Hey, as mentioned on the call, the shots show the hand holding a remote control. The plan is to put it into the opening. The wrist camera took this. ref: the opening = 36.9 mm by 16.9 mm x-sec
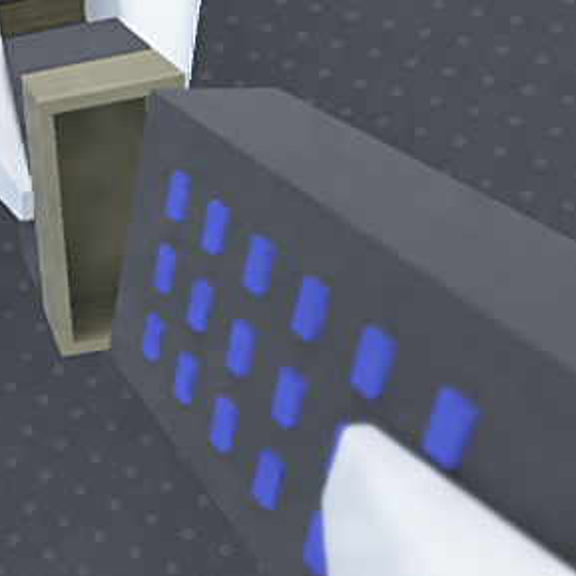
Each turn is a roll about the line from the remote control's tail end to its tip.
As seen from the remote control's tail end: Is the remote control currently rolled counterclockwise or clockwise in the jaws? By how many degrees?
0.0°
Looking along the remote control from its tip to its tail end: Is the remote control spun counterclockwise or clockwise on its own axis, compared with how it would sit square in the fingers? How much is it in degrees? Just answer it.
0.0°
